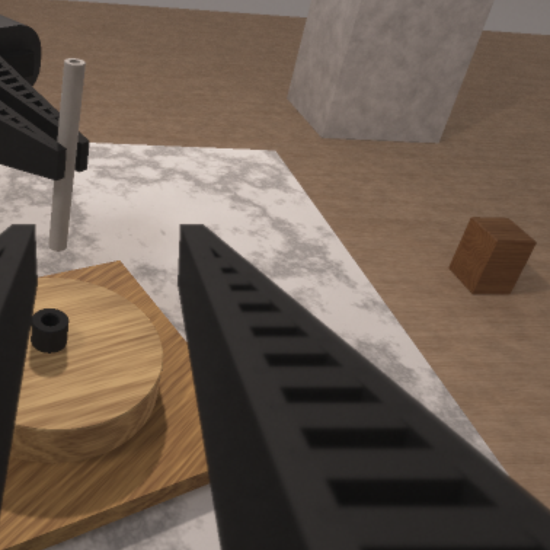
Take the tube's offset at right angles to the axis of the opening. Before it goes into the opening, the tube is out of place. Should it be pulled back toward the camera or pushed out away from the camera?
Pushed out
